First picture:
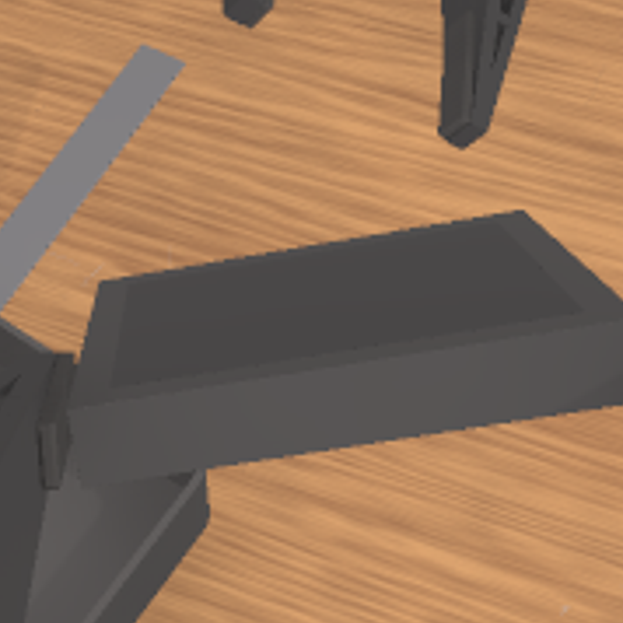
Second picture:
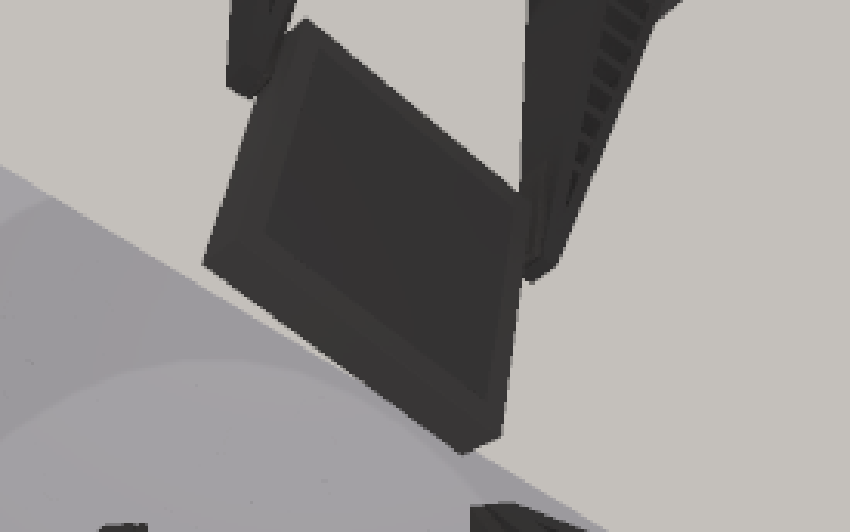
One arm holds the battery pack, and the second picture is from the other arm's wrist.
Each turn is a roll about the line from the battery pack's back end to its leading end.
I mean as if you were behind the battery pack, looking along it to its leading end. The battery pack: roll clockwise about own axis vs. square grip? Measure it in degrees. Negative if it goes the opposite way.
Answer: -6.5

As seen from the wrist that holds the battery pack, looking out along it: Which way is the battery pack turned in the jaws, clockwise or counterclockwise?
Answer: counterclockwise

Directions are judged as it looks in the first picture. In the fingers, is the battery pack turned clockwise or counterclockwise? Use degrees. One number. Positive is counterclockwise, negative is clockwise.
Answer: 6.5
